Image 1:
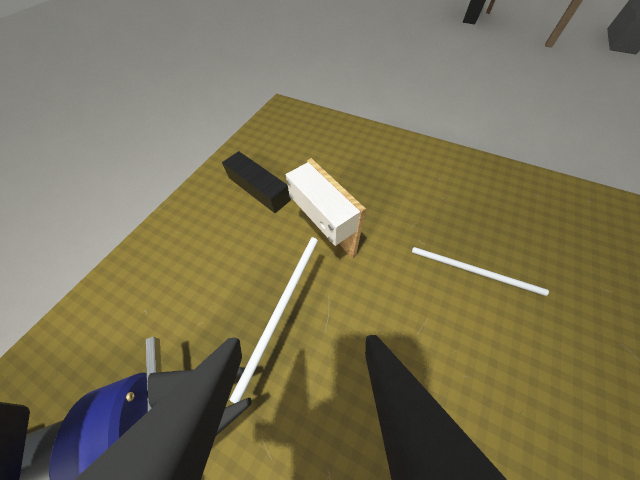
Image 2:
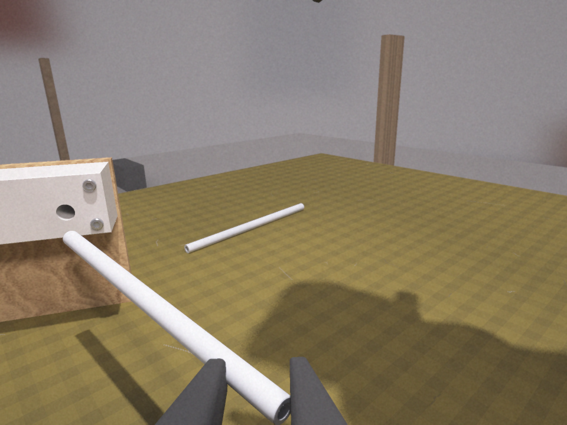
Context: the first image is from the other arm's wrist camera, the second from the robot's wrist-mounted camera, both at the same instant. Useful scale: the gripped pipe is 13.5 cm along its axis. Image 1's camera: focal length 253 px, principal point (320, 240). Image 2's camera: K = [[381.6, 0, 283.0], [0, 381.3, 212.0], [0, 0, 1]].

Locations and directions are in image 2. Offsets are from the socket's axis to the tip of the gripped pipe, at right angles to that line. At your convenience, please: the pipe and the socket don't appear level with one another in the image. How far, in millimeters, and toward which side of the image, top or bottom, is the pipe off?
Toward the bottom, 8.6 mm

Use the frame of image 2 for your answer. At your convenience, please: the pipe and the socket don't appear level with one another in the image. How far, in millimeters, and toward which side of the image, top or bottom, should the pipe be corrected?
Toward the top, 8.6 mm

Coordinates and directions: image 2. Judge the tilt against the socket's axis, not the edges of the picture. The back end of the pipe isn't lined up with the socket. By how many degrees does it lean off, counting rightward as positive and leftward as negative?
+30°

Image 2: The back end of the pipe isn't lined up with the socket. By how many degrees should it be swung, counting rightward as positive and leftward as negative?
-30°
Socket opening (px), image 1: (322, 225)
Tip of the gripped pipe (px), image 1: (314, 239)
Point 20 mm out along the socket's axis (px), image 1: (304, 236)
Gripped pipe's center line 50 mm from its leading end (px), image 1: (289, 289)
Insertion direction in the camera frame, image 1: [0.80, -0.53, 0.29]
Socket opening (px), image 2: (65, 212)
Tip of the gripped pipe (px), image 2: (71, 238)
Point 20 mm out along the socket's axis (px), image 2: (54, 227)
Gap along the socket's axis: 12.2 mm
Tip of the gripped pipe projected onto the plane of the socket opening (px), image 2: (77, 228)
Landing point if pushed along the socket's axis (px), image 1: (325, 232)

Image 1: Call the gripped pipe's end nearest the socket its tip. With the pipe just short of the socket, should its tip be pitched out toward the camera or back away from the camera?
Out toward the camera

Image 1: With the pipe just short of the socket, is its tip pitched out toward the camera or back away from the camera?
Back away from the camera
